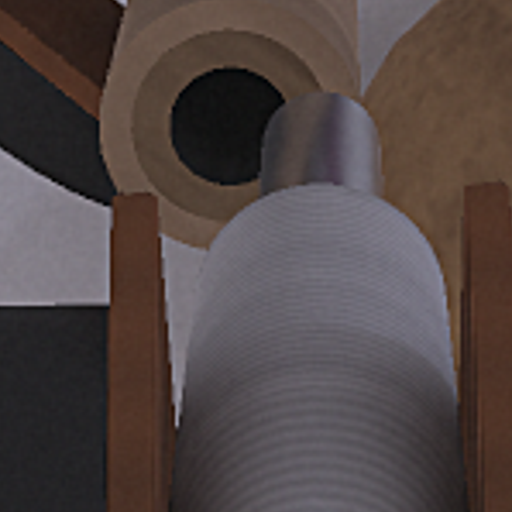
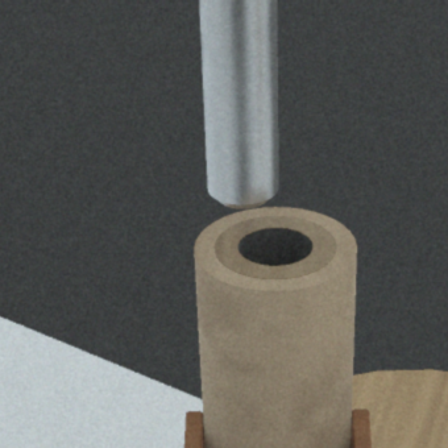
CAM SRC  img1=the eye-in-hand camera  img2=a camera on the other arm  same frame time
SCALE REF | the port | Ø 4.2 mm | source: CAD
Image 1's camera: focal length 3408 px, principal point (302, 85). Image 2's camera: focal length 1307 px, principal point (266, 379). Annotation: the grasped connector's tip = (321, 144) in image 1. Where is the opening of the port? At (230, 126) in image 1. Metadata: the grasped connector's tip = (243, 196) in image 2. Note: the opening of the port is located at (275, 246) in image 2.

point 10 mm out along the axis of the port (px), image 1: (221, 206)
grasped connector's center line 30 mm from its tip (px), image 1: (319, 448)
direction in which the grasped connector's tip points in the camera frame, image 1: [0.01, -0.24, 0.97]
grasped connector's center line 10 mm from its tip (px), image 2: (238, 26)
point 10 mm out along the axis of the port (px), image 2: (273, 78)
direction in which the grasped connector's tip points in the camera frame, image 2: [0.01, 0.80, 0.60]
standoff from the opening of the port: 1.8 mm
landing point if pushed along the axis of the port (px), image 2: (244, 224)
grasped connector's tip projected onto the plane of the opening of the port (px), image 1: (321, 131)

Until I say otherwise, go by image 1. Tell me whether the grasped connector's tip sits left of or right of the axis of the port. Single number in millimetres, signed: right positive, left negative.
3.1

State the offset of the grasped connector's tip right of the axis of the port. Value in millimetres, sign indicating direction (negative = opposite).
3.1

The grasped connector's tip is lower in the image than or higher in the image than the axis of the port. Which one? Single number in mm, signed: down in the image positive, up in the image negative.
0.2

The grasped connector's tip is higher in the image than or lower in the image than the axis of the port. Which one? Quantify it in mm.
lower, 0.2 mm
